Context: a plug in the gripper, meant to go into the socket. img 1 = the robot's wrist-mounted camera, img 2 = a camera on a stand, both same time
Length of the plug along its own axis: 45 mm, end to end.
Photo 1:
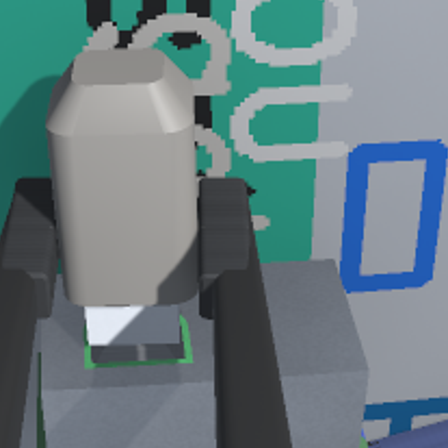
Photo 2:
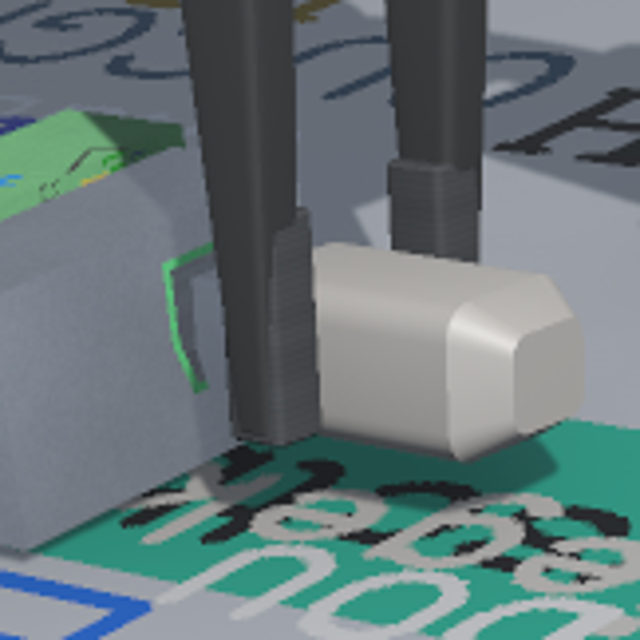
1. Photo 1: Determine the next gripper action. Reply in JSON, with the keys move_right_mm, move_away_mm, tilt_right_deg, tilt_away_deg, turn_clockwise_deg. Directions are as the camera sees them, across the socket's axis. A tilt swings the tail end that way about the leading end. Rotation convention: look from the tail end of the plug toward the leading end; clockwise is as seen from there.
{"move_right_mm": 0.0, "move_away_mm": -1.2, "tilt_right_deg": 2, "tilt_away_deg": -1, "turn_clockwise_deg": -5}

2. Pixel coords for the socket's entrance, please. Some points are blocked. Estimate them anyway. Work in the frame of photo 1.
[136, 332]

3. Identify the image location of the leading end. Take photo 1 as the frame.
[135, 318]

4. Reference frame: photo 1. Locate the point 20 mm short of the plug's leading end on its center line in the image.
[128, 215]

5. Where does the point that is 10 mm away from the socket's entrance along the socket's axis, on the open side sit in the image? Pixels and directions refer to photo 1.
[134, 283]

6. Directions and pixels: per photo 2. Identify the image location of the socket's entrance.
[220, 310]

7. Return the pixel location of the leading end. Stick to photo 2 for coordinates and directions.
[234, 322]

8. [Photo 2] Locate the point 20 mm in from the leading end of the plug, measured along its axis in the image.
[368, 345]

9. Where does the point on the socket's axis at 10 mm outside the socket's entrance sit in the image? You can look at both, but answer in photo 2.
[285, 320]

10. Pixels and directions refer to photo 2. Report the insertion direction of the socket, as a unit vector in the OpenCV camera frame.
[-0.74, -0.19, 0.64]

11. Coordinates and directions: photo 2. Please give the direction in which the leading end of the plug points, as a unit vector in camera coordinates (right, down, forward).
[-0.76, -0.20, 0.62]

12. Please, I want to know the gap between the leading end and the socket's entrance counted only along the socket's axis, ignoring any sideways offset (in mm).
2.0

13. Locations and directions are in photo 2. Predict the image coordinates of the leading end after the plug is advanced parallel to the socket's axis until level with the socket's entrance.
[221, 320]

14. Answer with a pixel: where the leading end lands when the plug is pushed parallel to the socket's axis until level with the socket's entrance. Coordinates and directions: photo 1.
[136, 327]
